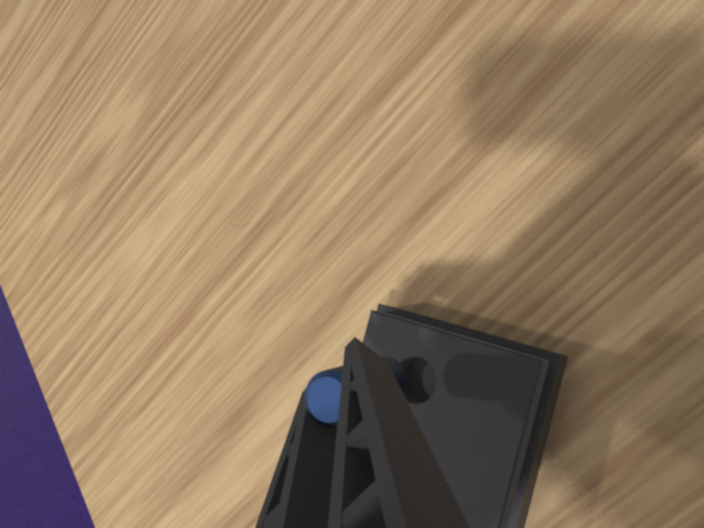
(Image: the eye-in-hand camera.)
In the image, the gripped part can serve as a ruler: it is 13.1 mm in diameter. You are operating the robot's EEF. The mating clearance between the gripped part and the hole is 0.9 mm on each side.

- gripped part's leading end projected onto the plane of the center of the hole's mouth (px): (411, 376)
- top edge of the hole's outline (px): (413, 356)
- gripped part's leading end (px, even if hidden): (386, 377)
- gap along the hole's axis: 18.2 mm
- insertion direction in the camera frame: [0.49, 0.16, 0.86]
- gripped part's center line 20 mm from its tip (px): (360, 387)
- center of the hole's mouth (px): (414, 380)
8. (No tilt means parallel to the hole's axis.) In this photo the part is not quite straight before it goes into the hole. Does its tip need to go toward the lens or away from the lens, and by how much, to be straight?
Toward the lens, 6°
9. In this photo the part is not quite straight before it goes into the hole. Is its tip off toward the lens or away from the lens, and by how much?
Away from the lens, 6°
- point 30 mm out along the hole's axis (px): (371, 381)
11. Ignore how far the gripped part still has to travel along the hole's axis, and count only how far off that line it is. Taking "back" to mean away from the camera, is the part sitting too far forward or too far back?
too far back
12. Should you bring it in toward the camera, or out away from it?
In toward the camera
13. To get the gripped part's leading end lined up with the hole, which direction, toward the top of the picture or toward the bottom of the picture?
down
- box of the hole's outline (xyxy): [393, 356, 436, 404]
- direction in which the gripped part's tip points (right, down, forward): [0.39, 0.06, 0.92]
